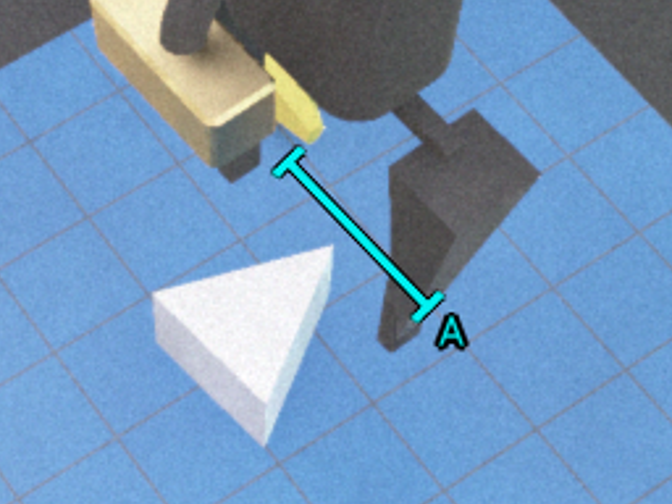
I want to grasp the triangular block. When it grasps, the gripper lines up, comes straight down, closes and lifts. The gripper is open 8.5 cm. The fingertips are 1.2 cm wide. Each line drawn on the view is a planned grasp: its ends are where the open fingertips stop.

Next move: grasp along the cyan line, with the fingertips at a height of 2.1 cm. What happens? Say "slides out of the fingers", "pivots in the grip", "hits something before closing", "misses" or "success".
misses
